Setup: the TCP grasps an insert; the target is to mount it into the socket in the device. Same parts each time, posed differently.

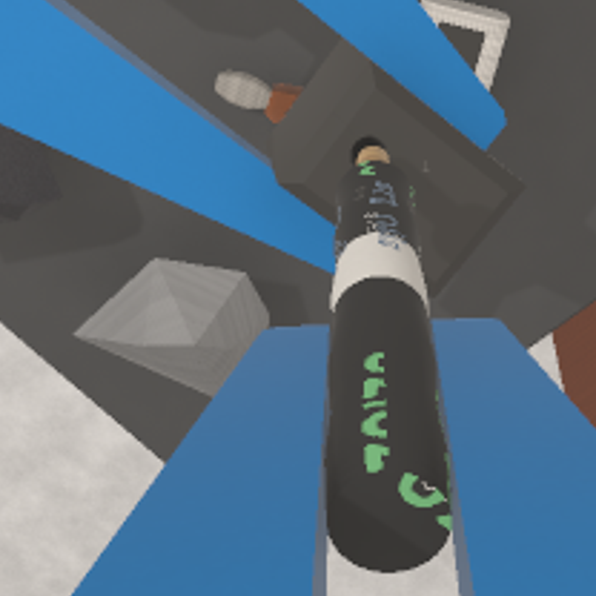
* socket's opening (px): [368, 155]
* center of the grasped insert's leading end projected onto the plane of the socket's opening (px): [368, 154]

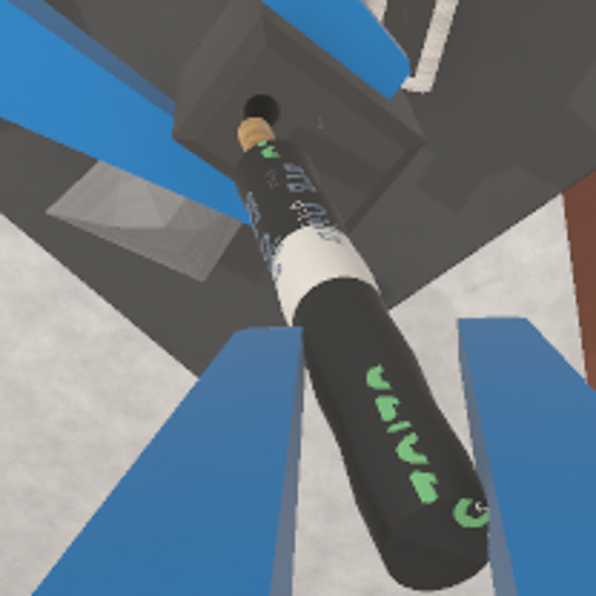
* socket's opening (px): [261, 112]
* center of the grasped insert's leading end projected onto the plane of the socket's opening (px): [252, 115]

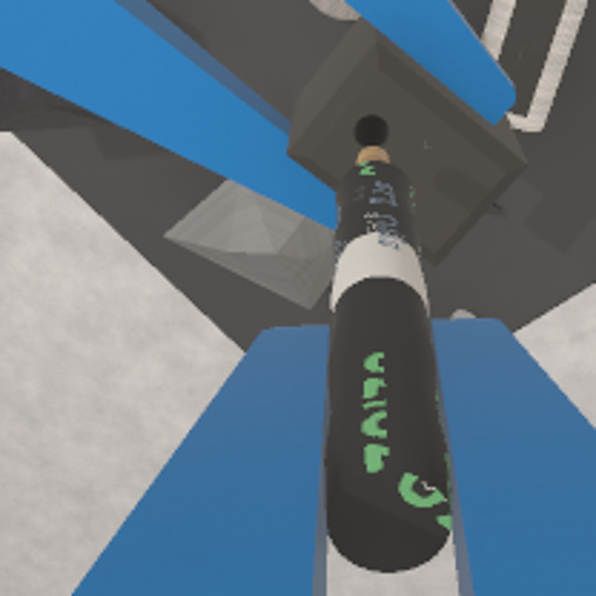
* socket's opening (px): [371, 132]
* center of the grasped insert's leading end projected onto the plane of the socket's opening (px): [371, 132]
